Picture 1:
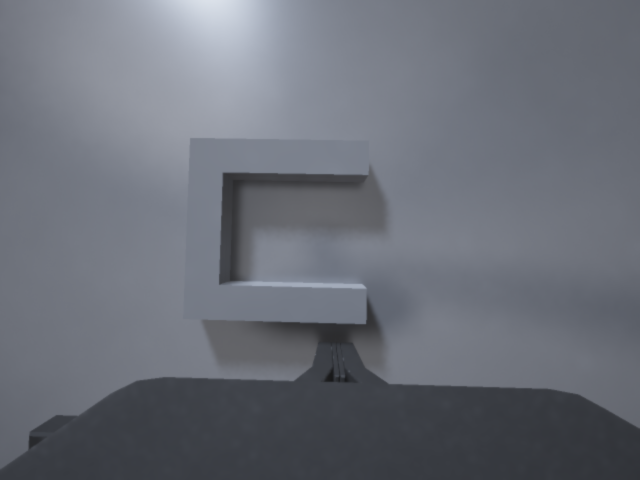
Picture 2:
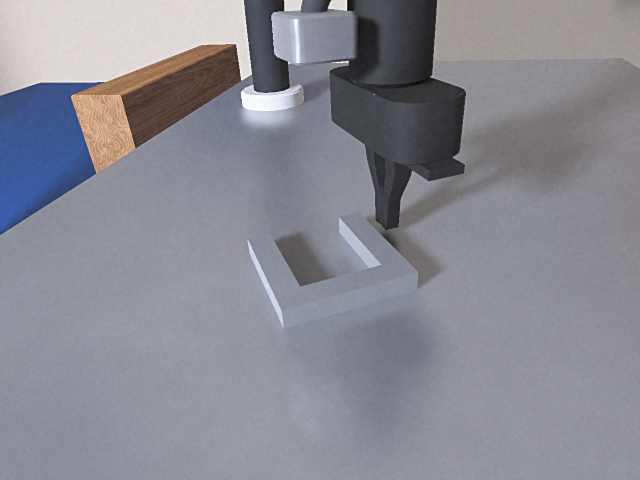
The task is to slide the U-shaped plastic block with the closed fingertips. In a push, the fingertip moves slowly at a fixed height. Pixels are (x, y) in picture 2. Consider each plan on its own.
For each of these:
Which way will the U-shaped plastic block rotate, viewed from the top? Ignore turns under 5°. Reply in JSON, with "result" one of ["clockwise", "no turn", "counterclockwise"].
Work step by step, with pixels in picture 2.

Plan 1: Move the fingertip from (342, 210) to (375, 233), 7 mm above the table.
Center of mass: (331, 268)
Looking along the push, its line passes 48 mm left of the center of mass.
Pushing on the left turns it clockwise.
Answer: {"result": "clockwise"}

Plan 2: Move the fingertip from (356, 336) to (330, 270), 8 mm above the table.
Center of mass: (331, 268)
Looking along the push, its line passes 1 mm left of the center of mass.
That leaves almost no lever to turn it.
Answer: {"result": "no turn"}

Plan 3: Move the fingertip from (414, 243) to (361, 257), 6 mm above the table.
Center of mass: (331, 268)
Looking along the push, its line passes 4 mm right of the center of mass.
That leaves almost no lever to turn it.
Answer: {"result": "no turn"}
